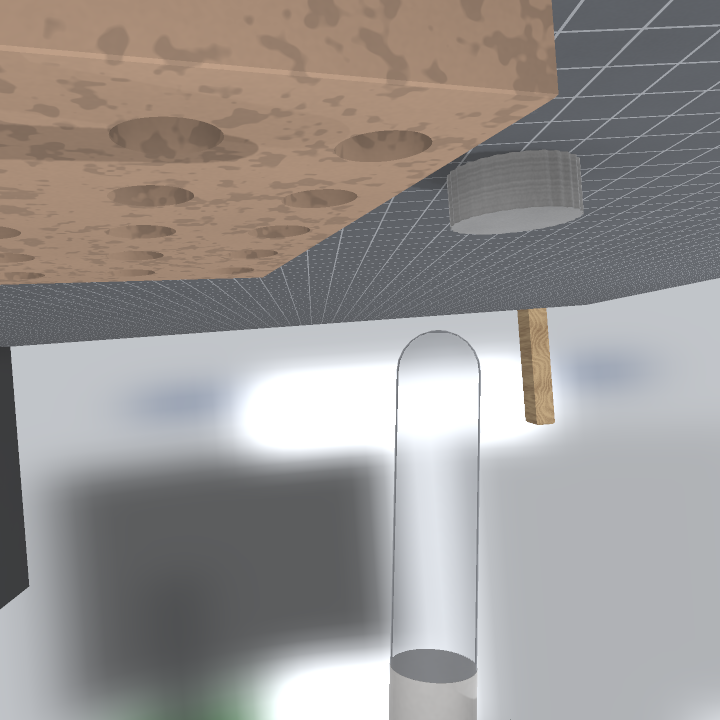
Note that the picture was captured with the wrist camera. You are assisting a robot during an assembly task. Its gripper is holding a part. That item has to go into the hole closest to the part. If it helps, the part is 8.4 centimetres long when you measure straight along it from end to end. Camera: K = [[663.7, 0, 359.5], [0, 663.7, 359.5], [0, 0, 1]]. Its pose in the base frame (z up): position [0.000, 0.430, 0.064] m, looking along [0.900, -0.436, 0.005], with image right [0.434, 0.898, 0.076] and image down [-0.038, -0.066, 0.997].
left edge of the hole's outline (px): (334, 152)
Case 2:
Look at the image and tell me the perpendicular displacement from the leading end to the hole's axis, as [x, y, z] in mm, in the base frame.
[-5.9, -3.3, 0.0]
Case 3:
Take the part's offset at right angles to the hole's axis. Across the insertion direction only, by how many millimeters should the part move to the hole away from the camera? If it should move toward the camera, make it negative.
-4 mm
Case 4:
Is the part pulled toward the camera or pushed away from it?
pushed
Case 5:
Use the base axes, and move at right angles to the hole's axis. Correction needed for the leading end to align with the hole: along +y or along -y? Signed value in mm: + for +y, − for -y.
-3
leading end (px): (439, 331)
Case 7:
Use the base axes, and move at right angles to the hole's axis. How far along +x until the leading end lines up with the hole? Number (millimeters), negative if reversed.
-6
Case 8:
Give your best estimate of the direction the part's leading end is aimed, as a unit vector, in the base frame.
[0.11, 0.06, -0.99]
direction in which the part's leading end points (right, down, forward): [0.03, -1.00, 0.06]
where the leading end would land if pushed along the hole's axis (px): (425, 153)
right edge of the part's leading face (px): (447, 331)
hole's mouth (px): (383, 147)
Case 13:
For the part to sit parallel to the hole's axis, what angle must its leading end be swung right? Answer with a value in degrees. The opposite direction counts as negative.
-5
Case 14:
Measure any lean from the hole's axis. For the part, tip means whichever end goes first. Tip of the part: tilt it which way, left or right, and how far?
5° to the left
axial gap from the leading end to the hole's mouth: 23 mm
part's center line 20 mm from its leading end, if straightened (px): (450, 487)
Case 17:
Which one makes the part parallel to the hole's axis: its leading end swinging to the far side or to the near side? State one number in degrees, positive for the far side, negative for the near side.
-4
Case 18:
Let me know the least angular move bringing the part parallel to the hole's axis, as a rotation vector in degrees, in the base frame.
[-3, 6, 0]
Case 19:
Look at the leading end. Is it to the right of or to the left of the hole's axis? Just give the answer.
right
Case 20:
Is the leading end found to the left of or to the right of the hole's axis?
right
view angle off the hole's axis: 73°
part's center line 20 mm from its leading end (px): (436, 489)
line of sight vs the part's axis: 84°
